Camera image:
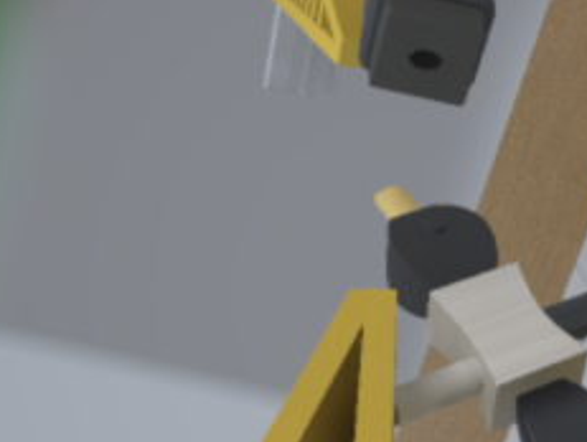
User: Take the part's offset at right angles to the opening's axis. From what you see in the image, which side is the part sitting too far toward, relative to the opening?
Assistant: The left

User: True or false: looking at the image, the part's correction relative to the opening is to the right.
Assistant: True

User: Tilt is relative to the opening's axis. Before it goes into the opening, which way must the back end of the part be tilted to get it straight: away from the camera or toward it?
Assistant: The back end must be tilted 7° toward the camera.

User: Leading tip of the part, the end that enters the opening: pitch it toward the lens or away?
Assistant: Away

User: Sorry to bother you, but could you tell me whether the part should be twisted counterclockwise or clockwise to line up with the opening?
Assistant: Clockwise

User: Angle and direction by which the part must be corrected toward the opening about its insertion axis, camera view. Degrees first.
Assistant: 13° clockwise

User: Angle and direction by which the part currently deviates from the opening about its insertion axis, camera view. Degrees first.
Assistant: 13° counterclockwise

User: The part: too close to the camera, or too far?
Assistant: Too far

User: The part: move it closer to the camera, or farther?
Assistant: Closer

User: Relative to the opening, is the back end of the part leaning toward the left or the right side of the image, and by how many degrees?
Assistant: Toward the right side, 29 degrees

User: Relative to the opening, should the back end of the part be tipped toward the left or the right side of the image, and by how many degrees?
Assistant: Toward the left side, 29 degrees
